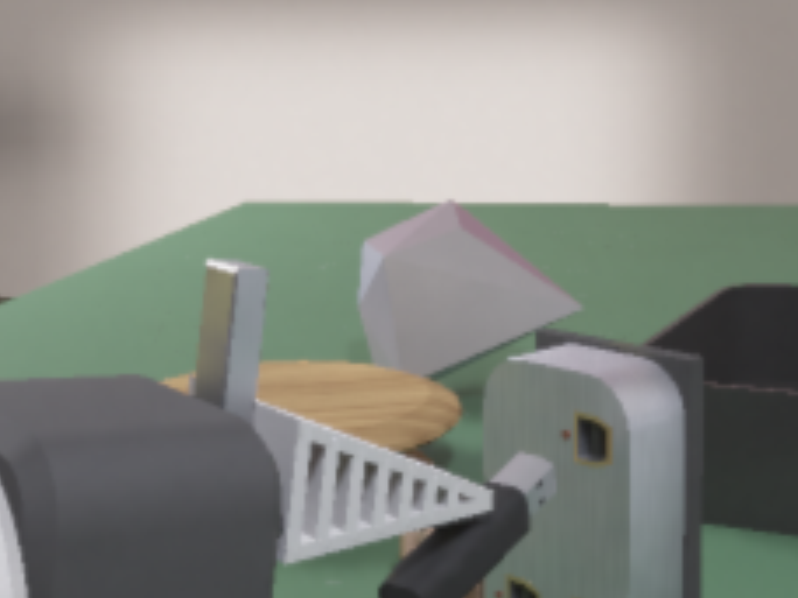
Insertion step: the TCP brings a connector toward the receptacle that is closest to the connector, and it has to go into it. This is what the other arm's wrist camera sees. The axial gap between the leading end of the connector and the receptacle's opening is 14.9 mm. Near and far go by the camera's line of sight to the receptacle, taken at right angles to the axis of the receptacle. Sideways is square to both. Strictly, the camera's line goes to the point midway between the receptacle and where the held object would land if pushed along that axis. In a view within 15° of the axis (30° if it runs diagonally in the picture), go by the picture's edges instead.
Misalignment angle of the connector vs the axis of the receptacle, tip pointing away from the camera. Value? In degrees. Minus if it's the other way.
3

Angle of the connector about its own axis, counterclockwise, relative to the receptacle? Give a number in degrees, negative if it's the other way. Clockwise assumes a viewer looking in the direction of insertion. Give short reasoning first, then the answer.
Across its tip, its midline runs from x=523, y=470 to x=556, y=477
Matched to the receptacle, that would run from x=523, y=471 to x=556, y=476
So it's rolled about 2° clockwise
Final answer: -2

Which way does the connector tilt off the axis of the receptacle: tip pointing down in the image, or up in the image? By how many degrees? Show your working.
Tip at x=539, y=474
30 mm back along its center line: x=452, y=560
If it were straight, that would be at x=424, y=514
The difference has a component of 52.8 px down in the image
At about 5.94 px/mm, that's 52.8 / 5.94 = 8.9 mm
Its tail end leans asin(8.9 / 30) = 17° that way, so its tip points up in the image
Final answer: Up, 17°

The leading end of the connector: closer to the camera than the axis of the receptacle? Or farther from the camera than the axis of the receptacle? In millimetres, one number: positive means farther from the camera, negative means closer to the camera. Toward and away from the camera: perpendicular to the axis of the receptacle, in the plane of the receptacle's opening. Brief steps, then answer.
Tip at x=539, y=474, receptacle at x=592, y=441
Gap along the axis ≈ 14.9 mm
Pushed straight in, it lands at x=589, y=456
Its miss has a component of 7.7 px farther from the camera
Scale that way ≈ 3.77 px/mm
Offset = 7.7 / 3.77 = 2.0 mm
Final answer: 2.0
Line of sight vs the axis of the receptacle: 42°
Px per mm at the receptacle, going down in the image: 5.2
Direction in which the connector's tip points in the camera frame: [0.52, -0.33, 0.79]
